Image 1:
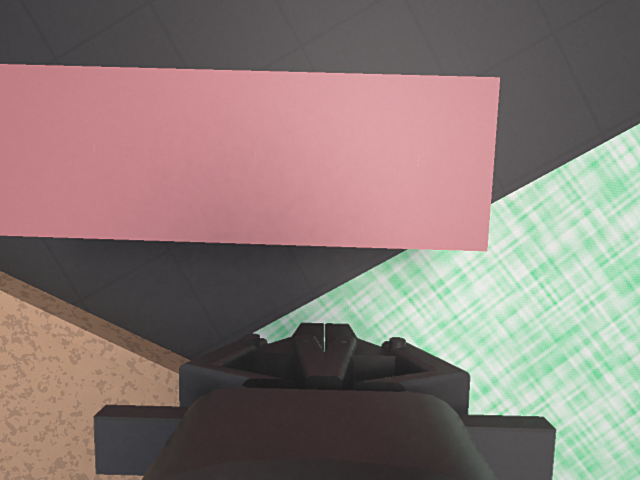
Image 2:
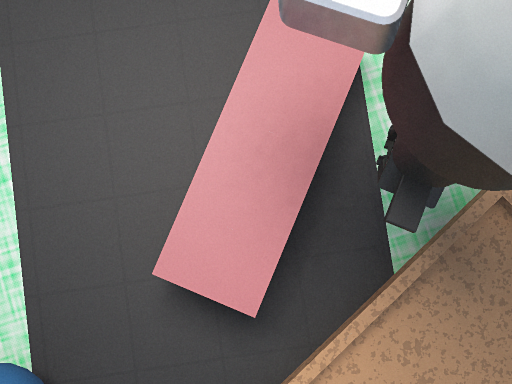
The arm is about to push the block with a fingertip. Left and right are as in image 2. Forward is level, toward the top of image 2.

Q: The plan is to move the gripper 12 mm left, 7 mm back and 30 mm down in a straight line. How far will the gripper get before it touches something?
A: All the way
